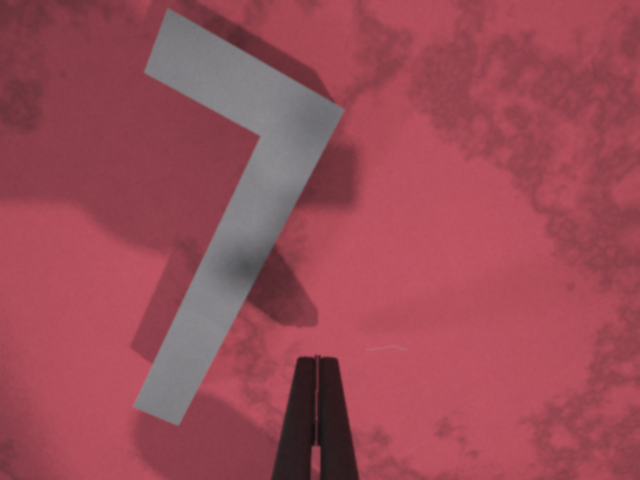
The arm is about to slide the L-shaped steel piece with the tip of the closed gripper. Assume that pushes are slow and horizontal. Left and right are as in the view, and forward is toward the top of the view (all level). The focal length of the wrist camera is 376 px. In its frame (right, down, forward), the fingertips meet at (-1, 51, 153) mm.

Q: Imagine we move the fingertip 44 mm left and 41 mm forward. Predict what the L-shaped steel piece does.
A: It slides, and turns clockwise by about 20° (seen from above).

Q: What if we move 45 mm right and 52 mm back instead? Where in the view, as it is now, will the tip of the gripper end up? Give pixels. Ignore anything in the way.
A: (417, 464)

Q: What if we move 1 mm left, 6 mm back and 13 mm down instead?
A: (314, 359)
